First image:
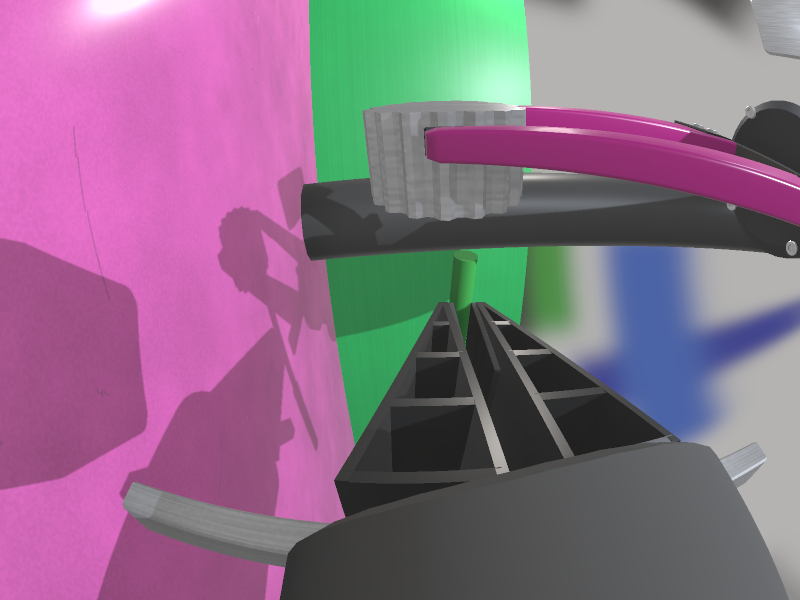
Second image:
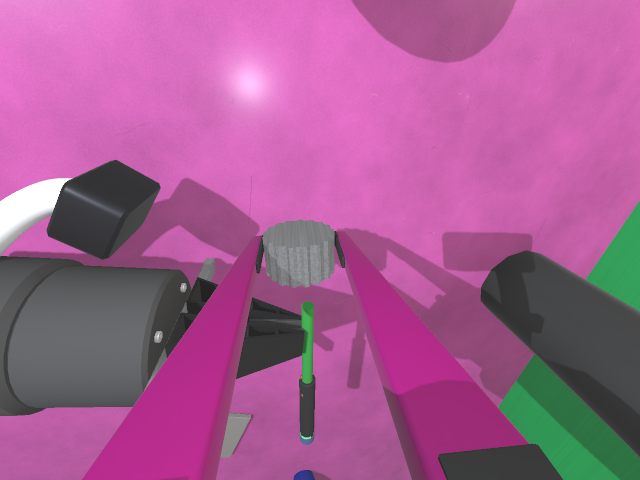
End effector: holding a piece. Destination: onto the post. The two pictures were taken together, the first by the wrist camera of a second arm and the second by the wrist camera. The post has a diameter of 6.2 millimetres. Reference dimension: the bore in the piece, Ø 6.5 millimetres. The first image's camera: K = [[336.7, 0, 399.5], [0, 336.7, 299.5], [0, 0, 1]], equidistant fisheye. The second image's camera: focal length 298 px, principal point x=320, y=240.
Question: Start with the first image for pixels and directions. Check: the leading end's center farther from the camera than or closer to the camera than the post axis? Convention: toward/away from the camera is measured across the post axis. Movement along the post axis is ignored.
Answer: closer
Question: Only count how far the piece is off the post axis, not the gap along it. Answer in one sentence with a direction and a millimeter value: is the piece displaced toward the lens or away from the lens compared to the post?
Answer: It is displaced 4.2 mm toward the lens.
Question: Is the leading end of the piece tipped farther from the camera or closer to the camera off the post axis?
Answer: farther
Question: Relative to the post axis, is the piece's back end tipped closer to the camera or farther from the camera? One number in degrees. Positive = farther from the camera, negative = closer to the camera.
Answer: -3.1
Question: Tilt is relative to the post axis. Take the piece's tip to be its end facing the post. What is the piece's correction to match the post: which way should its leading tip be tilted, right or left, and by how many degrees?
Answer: Left, 3.8 degrees
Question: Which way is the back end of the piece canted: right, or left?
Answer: It's canted left.
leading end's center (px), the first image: x=446, y=191
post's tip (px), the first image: x=465, y=255
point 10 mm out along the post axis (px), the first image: x=469, y=218
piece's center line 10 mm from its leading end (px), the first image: x=445, y=147
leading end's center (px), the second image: x=300, y=268
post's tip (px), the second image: x=307, y=305
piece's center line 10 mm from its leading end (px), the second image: x=299, y=250
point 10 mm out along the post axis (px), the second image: x=307, y=289
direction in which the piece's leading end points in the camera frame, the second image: [0.02, 0.91, 0.41]
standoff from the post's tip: 17.6 mm
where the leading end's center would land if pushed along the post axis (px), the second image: x=301, y=297
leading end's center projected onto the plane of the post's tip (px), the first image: x=442, y=261
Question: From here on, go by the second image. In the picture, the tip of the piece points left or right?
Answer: right
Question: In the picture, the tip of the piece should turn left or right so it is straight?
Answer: left
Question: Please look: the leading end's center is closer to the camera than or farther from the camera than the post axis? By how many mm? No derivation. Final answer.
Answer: 6.3 mm farther
